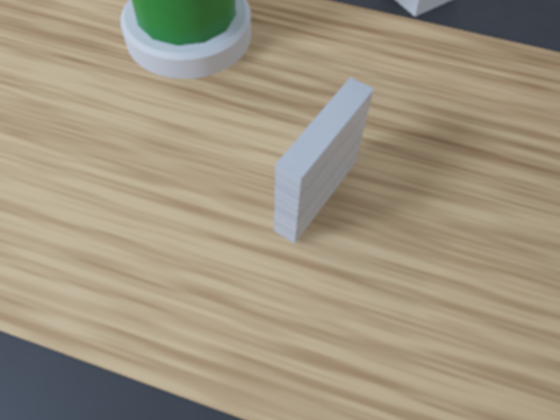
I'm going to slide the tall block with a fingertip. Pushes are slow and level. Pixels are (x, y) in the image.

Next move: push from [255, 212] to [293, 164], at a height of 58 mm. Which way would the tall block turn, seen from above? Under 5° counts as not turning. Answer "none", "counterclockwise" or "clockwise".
none
